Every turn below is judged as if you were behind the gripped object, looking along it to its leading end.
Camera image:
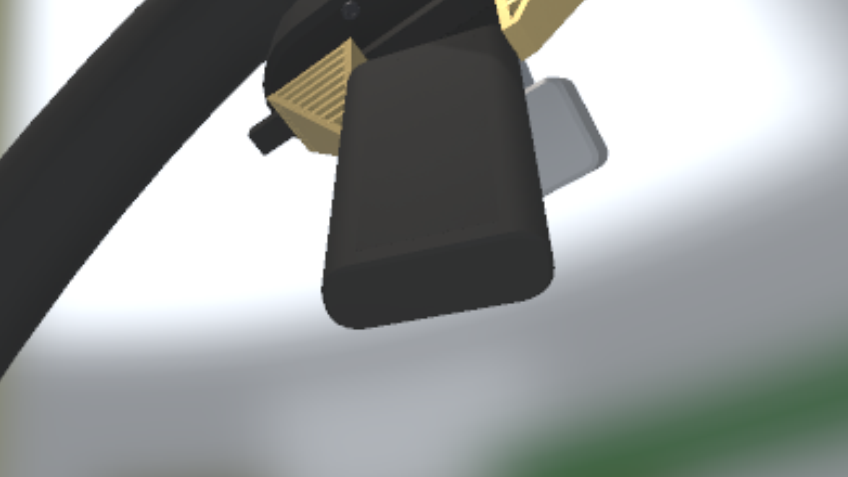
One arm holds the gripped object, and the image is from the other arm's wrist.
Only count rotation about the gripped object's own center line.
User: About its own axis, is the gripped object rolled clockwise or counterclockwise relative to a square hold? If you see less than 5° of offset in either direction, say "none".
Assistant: Counterclockwise
